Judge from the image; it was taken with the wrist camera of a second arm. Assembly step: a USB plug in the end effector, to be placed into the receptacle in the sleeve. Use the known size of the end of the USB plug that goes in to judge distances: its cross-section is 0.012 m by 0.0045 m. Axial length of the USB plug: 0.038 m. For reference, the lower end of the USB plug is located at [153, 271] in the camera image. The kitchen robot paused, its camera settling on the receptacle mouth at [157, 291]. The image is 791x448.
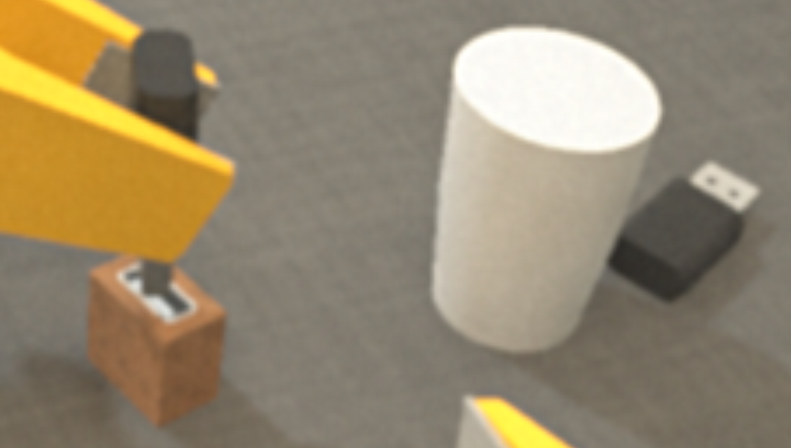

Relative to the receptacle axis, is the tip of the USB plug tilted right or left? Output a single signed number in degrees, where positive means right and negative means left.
0.0
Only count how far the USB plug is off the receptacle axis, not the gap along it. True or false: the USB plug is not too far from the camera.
True
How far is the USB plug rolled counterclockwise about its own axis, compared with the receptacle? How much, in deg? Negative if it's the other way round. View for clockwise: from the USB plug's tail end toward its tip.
-32.6
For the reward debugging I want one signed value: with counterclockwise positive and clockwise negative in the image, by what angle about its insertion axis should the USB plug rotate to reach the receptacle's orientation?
32.6°
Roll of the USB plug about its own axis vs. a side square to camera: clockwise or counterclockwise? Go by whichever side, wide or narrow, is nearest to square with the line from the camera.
Counterclockwise
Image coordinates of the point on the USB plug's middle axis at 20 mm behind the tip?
[159, 164]
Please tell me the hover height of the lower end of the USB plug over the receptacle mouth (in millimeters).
8.1
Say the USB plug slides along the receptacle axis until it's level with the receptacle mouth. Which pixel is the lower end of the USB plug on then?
[150, 310]
